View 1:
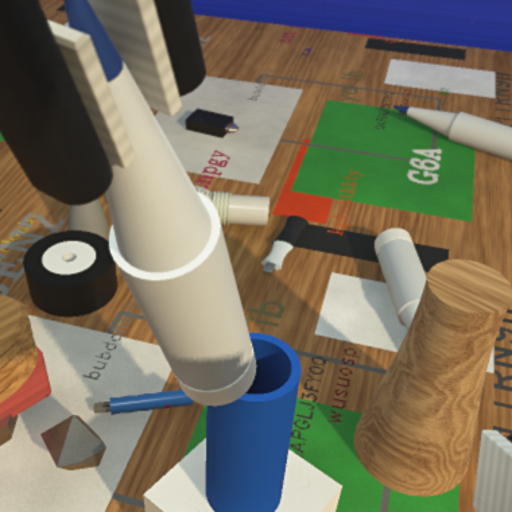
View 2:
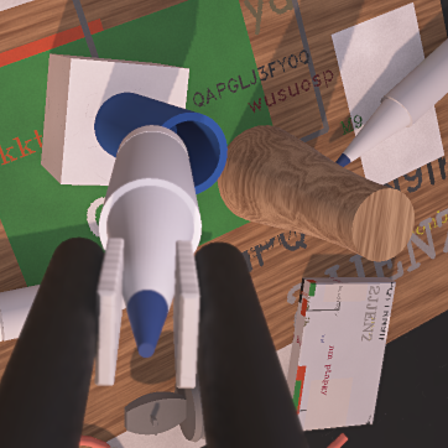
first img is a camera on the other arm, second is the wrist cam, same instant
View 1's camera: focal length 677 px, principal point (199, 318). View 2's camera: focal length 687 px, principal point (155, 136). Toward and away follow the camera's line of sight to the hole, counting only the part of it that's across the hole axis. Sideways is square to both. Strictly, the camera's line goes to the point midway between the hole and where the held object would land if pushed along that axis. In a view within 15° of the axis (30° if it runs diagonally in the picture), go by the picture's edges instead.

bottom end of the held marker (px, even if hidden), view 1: (217, 370)
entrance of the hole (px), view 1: (254, 365)
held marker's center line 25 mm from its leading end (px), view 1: (197, 318)
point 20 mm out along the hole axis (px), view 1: (258, 307)
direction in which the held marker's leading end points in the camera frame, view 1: [0.18, 0.48, 0.86]
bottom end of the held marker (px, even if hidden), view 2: (152, 159)
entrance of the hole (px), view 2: (189, 154)
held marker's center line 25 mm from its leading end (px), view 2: (151, 184)
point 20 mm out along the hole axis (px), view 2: (219, 168)
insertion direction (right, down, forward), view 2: [-0.34, -0.16, 0.93]
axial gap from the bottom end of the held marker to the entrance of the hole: 10.2 mm
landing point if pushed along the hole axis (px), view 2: (139, 152)
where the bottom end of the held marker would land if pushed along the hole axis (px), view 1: (216, 398)
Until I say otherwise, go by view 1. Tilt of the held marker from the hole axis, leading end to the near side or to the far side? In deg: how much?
far side, 18°
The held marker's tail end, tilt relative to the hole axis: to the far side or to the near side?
near side
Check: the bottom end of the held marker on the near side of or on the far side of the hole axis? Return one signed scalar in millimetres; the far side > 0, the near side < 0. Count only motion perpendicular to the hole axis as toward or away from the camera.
-11.7
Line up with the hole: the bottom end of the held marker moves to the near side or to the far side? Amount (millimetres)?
far side, 11.7 mm
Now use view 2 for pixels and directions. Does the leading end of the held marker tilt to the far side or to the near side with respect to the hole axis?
far side
